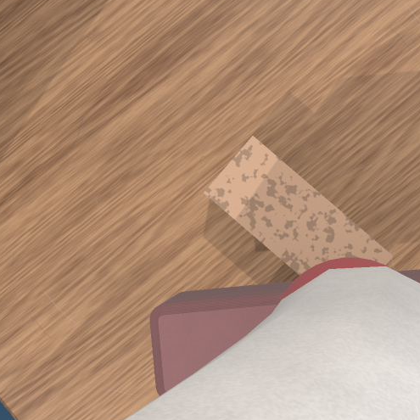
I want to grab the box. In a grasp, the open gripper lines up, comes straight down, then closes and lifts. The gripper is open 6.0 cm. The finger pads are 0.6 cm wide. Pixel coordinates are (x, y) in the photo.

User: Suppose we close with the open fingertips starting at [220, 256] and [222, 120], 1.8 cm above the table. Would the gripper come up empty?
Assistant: Yes
